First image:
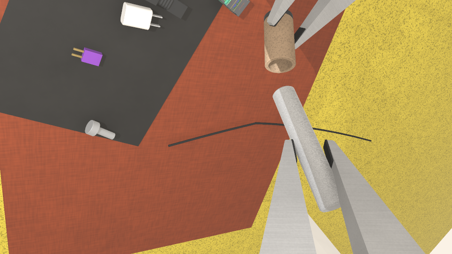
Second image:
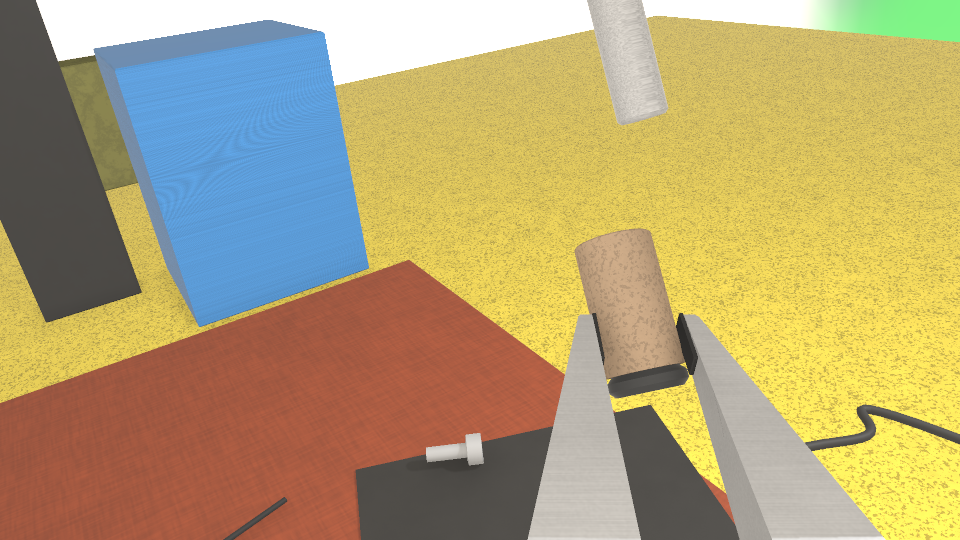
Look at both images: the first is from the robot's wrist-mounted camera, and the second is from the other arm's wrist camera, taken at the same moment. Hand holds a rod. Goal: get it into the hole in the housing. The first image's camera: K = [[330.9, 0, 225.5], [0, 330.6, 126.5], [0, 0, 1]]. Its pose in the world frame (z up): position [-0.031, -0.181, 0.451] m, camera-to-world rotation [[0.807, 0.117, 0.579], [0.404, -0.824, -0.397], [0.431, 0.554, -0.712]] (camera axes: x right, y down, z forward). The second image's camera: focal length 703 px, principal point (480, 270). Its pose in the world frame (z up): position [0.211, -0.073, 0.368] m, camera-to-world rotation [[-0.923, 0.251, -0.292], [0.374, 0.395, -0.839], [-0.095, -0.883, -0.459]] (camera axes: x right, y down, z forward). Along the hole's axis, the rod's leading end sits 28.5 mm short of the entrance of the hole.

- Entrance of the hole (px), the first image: (280, 65)
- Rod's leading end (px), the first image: (283, 92)
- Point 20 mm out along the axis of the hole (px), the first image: (281, 92)
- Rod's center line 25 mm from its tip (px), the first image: (298, 127)
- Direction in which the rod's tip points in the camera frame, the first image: [-0.26, -0.84, 0.48]
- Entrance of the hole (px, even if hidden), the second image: (611, 241)
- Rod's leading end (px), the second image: (643, 118)
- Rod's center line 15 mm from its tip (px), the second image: (629, 62)
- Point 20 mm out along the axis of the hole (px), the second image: (594, 171)
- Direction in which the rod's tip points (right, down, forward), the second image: [0.26, 0.96, 0.10]
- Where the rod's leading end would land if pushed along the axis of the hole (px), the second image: (671, 220)
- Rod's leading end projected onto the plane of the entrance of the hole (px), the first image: (281, 51)
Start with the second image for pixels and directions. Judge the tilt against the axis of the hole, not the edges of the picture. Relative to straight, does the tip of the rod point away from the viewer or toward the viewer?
away
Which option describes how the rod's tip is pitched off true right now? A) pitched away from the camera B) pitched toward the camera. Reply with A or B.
A
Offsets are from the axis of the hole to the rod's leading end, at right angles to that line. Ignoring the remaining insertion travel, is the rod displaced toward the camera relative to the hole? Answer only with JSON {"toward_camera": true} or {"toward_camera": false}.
{"toward_camera": true}
